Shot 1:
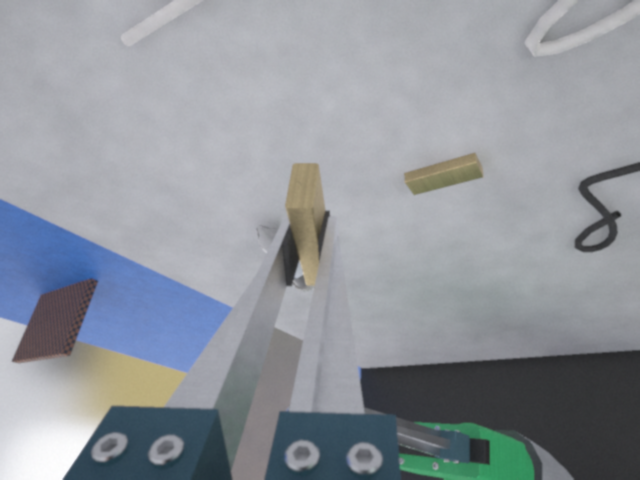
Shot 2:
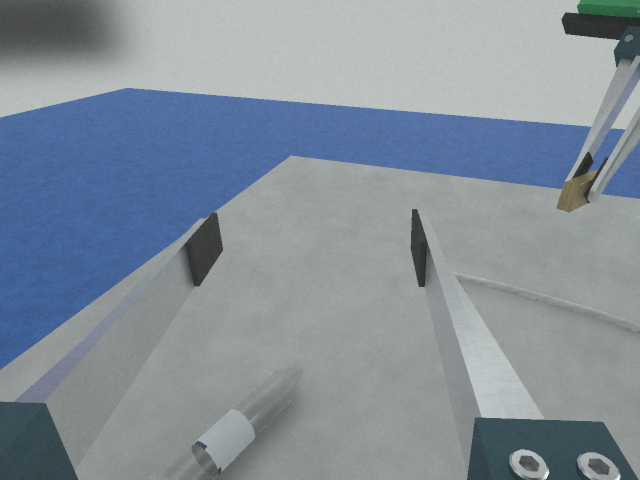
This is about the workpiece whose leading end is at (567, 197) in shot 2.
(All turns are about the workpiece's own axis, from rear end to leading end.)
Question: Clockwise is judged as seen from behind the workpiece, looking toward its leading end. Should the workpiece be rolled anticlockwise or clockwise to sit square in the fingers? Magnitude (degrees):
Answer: 3 deg anticlockwise

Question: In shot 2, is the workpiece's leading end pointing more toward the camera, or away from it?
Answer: toward
